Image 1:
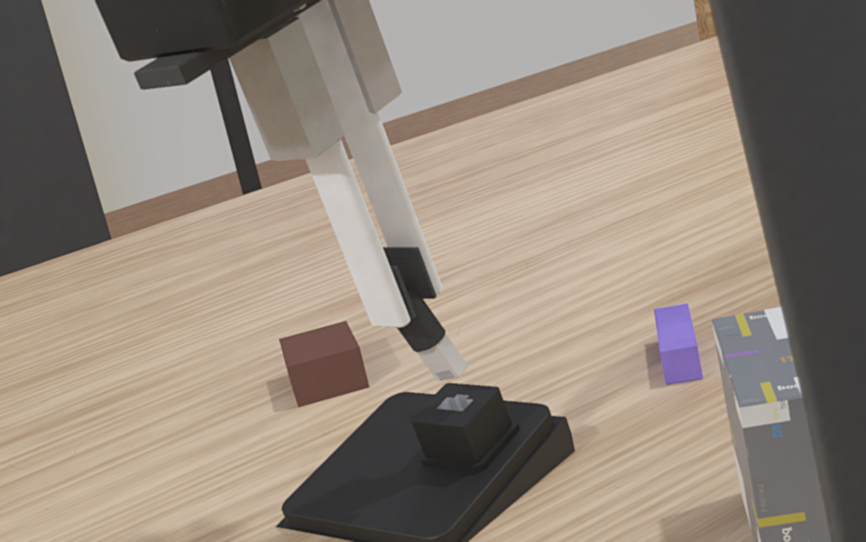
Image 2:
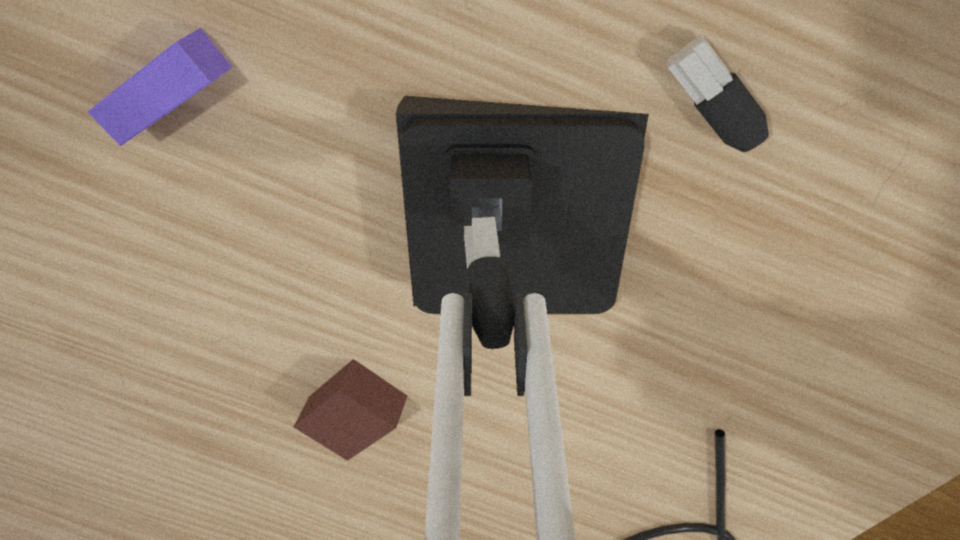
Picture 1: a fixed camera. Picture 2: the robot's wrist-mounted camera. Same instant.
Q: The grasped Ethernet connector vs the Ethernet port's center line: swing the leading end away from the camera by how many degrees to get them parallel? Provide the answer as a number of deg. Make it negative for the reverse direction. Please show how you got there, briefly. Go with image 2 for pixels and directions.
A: If it were straight, the grasped Ethernet connector would be seen about 35° from end-on
It's seen about 50° from end-on
Its tail end leans 50 - 35 = 15° further from the camera, so its leading end points nearer to the camera
Answer: +15
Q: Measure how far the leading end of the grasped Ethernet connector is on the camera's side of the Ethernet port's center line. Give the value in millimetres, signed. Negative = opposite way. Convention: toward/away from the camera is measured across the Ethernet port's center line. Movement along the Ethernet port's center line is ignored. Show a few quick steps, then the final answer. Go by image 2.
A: Image 2: leading end at (482, 230), Ethernet port at (490, 215)
Image 1: leading end at (453, 374), Ethernet port at (454, 404)
Let g be the gap along the axis, d the offset away from image 2's camera, and s the offset to the right in image 2
s ≈ -2.3 mm
In image 2 it looks 4.4 mm out along the axis: 0.55 g + 0.84 d + 0.01 s = 4.4
In image 1 it looks 10.2 mm out along the axis: 0.87 g + 0.34 d - 0.35 s = 10.2
Solving: g = 11.7 mm, d = -2.4 mm
Answer: +2.4
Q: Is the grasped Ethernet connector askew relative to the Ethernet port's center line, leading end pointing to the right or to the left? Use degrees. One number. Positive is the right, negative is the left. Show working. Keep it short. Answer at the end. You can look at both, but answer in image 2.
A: Leading end at (482, 230)
30 mm back along its center line: (493, 316)
If it were straight, that would be at (483, 296)
The difference has a component of 9.5 px to the right
At about 3.83 px/mm, that's 9.5 / 3.83 = 2.5 mm
Its tail end leans asin(2.5 / 30) = 5° that way, so its leading end points to the left
Answer: -5
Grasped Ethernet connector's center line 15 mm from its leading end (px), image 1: (430, 341)
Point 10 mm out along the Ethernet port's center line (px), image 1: (446, 381)
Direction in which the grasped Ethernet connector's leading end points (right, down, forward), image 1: [0.55, 0.79, 0.28]
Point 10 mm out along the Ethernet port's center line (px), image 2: (490, 233)
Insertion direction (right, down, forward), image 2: [0.00, -0.62, 0.78]
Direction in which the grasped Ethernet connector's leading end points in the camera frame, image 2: [-0.09, -0.80, 0.60]
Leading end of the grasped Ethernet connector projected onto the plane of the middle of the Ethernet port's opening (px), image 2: (482, 208)
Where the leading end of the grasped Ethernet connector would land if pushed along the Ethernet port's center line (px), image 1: (463, 400)
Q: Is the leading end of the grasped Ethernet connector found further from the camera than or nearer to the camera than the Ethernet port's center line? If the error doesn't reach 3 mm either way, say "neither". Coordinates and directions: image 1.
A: neither
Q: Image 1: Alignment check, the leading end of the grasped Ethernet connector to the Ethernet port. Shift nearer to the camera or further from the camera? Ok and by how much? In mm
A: 0.0 mm
